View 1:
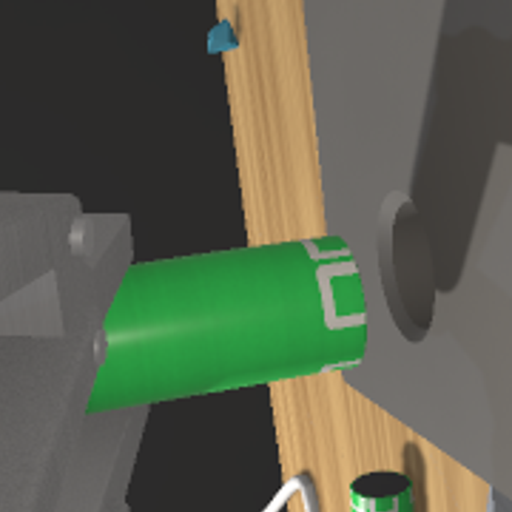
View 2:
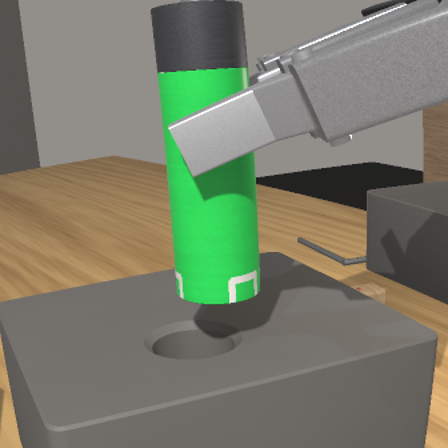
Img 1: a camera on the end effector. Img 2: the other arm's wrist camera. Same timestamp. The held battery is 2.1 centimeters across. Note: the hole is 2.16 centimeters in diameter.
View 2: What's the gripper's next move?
Shift the held battery 7 mm left. Then slide it straight in.
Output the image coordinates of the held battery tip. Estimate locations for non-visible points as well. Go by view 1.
(345, 300)
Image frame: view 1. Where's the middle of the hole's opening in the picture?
(404, 266)
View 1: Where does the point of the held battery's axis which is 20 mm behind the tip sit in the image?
(220, 320)
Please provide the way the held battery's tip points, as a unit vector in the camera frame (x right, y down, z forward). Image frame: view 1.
[0.95, -0.17, 0.27]
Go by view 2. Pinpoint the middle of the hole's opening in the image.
(192, 338)
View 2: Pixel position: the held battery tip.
(218, 290)
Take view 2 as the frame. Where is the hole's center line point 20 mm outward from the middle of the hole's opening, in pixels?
(188, 264)
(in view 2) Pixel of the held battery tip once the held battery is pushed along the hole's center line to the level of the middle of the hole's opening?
(220, 337)
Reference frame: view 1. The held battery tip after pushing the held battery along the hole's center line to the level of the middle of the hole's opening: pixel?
(420, 289)
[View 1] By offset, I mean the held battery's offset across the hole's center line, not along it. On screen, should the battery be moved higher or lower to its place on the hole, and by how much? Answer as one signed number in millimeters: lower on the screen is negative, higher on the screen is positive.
+4 mm
